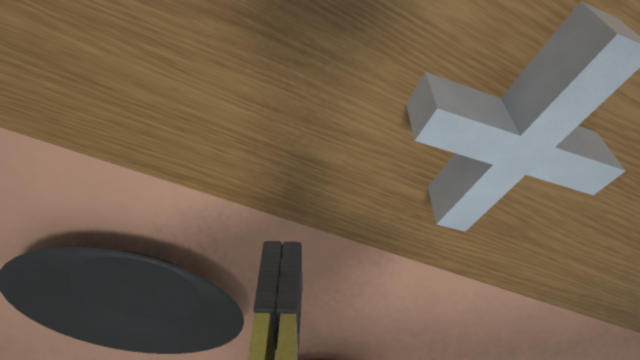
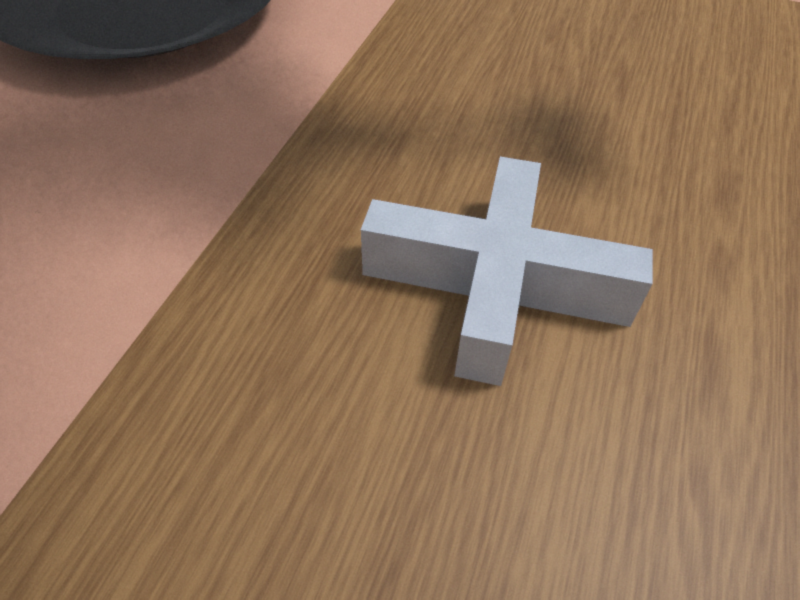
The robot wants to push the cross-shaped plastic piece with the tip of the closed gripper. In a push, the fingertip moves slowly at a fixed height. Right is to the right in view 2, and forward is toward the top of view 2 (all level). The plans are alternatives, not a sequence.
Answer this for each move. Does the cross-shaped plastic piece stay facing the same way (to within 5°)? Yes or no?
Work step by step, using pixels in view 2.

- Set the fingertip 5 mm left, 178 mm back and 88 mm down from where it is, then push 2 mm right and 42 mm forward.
Center of mass: (500, 262)
Path: (512, 435) to (505, 337)
Looking along the push, its line passes 1 mm right of the center of mass.
That leaves almost no lever to turn it.
Answer: Yes

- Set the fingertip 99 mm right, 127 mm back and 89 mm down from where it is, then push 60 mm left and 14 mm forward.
Center of mass: (500, 262)
Path: (756, 322) to (603, 293)
The line of the push goes through the center of mass.
That leaves almost no lever to turn it.
Answer: Yes

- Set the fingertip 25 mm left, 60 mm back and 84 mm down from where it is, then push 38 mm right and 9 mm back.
Center of mass: (500, 262)
Path: (444, 196) to (528, 211)
Looking along the push, its line passes 36 mm left of the center of mass.
Pushing on the left turns it clockwise.
Answer: No
